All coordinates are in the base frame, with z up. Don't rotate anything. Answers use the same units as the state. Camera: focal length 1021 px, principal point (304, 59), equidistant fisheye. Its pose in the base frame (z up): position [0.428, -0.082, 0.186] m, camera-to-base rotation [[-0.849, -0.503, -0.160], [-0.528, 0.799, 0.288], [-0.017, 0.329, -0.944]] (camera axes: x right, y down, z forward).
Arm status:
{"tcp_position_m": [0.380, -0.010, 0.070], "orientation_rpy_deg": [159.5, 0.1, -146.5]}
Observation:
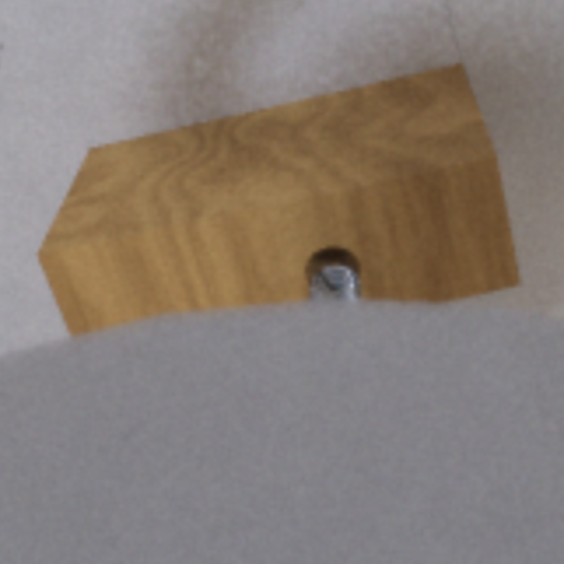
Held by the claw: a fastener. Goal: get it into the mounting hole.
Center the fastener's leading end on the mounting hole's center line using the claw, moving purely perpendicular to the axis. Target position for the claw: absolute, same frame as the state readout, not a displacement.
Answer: [0.380, -0.009, 0.070]
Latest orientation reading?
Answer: [159.5, 0.1, -146.5]
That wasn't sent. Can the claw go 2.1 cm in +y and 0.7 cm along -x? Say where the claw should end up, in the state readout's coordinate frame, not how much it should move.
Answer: [0.373, 0.011, 0.070]
